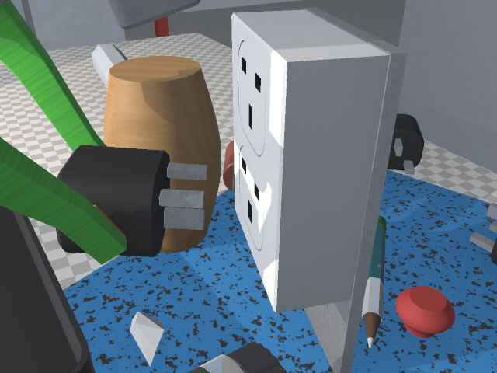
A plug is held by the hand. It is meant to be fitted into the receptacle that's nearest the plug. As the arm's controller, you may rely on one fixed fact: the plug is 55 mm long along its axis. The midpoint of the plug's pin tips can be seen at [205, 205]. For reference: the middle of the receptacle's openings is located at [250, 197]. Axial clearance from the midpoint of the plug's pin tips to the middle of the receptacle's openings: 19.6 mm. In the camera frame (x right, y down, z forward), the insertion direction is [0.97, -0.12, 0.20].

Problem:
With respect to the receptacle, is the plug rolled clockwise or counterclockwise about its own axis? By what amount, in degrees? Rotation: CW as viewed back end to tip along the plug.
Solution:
0°
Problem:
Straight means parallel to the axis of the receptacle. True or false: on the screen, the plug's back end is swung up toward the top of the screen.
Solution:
True
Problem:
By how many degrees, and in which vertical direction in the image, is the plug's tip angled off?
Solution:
11° down
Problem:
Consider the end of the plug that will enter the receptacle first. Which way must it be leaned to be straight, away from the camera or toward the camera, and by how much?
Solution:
Away from the camera, 8°
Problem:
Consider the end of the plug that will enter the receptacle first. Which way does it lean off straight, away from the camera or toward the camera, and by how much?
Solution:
Toward the camera, 8°
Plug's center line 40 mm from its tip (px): [108, 199]
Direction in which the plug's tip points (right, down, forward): [1.00, 0.07, 0.06]
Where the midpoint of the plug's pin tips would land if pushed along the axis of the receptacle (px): [250, 199]
